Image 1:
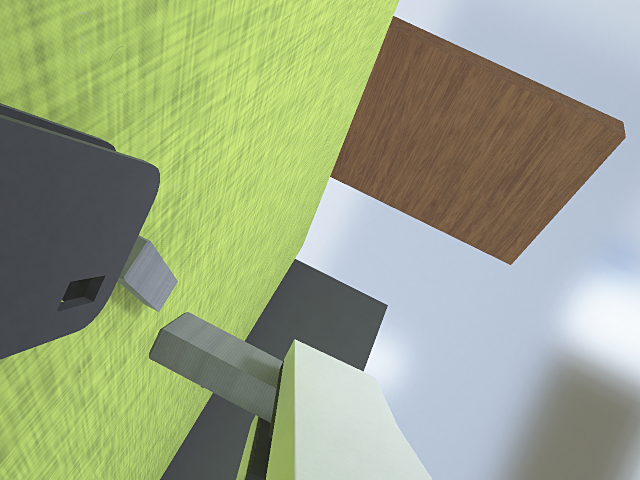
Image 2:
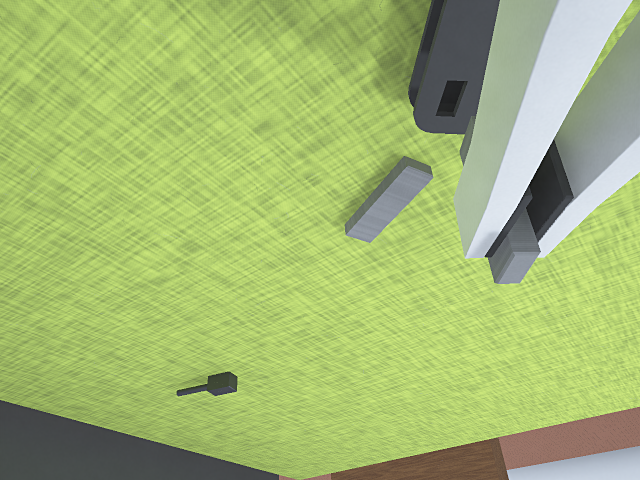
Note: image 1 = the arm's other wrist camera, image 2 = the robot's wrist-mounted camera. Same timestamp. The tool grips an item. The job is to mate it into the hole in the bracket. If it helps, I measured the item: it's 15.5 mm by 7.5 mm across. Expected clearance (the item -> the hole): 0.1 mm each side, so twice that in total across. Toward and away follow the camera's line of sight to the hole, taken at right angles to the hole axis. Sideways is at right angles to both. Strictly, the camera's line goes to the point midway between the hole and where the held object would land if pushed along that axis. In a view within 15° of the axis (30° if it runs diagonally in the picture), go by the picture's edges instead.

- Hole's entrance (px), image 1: (82, 292)
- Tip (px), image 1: (167, 332)
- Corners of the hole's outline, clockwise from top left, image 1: (70, 281), (105, 275), (93, 301), (56, 311)
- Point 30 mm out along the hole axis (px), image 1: (191, 349)
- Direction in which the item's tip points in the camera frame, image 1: [-0.89, -0.46, 0.03]
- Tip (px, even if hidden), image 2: (475, 133)
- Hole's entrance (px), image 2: (451, 99)
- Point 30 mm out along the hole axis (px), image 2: (469, 153)
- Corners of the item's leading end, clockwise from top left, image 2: (472, 116), (490, 116), (478, 148), (461, 148)
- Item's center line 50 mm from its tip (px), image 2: (512, 253)
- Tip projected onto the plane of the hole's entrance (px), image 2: (460, 90)
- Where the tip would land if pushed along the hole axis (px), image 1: (77, 285)

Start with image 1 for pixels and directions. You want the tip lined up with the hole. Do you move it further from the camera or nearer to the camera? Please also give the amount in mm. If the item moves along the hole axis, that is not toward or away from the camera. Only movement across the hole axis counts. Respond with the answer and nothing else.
Further, 4.4 mm

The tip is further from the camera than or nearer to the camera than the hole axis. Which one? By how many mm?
Nearer, 4.4 mm

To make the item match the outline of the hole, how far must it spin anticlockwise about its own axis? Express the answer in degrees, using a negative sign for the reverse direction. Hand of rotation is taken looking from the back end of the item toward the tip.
-4

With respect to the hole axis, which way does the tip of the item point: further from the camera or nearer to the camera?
Nearer

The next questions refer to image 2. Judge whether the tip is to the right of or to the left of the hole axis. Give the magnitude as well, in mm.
Right, 4.0 mm

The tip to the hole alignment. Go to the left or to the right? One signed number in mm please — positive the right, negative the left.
-4.0
